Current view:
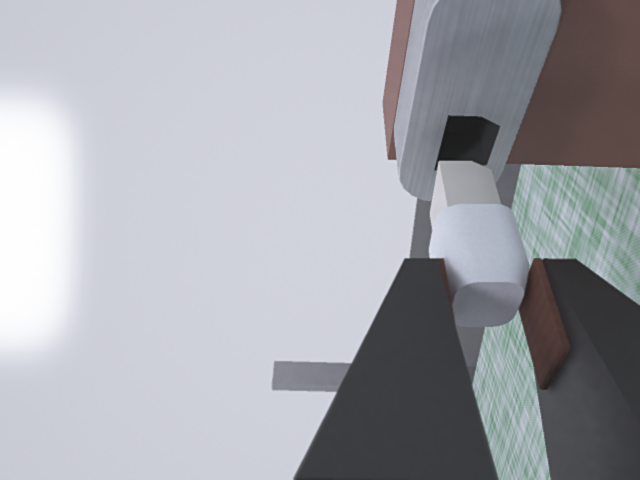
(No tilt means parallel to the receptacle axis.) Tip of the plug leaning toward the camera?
No

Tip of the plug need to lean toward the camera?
Yes

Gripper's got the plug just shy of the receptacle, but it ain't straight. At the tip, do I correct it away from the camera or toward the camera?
Toward

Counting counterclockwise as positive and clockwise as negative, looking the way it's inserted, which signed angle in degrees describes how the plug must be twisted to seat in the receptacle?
-3°

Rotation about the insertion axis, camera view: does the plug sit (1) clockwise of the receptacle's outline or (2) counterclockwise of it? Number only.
2

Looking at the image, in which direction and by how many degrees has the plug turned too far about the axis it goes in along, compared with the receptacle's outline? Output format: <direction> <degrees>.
counterclockwise 3

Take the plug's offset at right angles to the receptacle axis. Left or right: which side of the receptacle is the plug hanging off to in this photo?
left

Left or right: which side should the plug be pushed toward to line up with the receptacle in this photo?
right

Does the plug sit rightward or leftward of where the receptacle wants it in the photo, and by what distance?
Leftward, 4.0 mm

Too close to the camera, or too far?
Too far.

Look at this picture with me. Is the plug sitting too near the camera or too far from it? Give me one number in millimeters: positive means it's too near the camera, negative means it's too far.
-6.6 mm
